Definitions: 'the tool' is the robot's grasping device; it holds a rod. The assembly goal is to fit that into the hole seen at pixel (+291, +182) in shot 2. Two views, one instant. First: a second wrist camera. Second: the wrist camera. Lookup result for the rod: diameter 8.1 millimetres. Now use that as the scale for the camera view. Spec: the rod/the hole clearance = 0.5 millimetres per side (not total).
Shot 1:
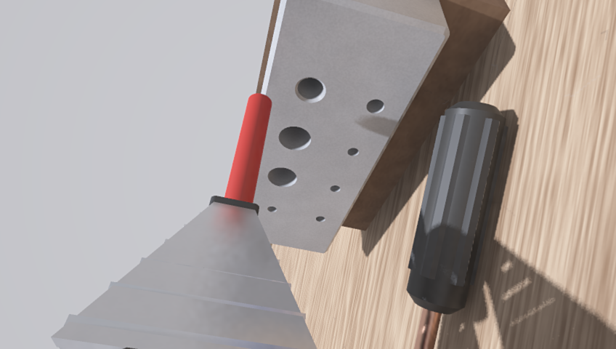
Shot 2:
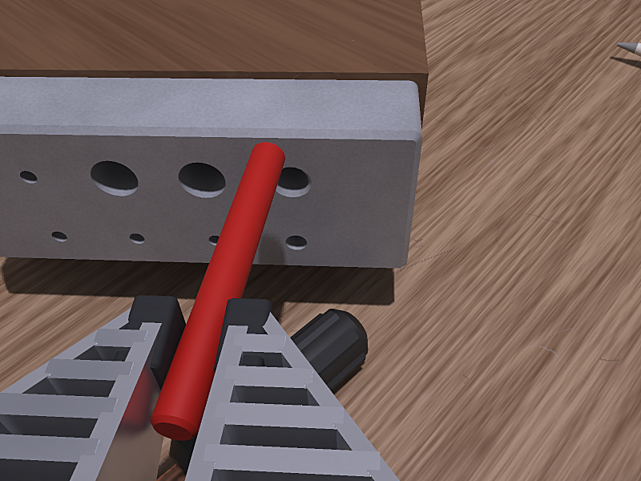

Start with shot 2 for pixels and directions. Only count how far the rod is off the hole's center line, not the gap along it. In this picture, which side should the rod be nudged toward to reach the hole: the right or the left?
It should be nudged toward the right.

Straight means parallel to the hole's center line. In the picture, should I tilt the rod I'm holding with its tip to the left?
Yes

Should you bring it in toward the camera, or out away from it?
Out away from it
